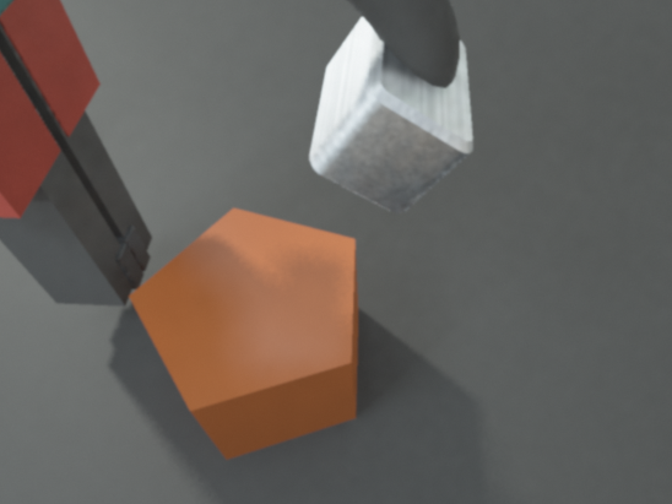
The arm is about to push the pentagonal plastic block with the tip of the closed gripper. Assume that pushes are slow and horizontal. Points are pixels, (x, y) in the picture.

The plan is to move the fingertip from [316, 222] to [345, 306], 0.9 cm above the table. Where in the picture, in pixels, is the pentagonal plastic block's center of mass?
[264, 330]

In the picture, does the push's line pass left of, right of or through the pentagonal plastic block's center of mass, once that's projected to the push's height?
Right of it

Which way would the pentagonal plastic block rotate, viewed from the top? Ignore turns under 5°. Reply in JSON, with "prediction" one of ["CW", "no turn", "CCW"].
{"prediction": "CW"}
